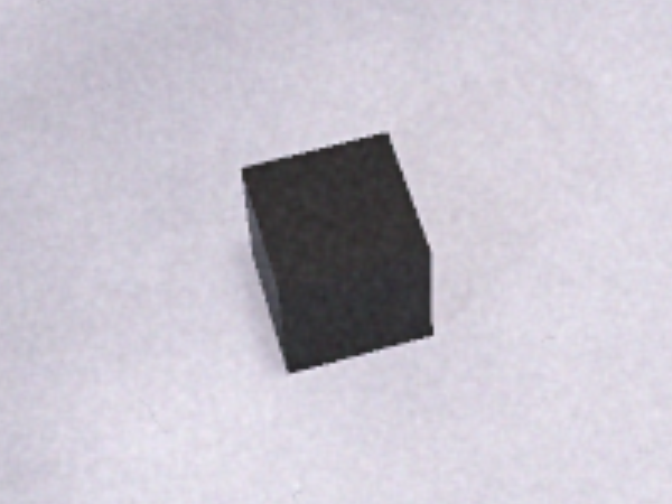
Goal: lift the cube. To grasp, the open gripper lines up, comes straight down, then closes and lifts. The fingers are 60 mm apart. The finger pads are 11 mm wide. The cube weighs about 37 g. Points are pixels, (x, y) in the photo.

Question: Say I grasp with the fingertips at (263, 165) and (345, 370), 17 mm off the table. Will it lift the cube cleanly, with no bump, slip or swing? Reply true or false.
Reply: true
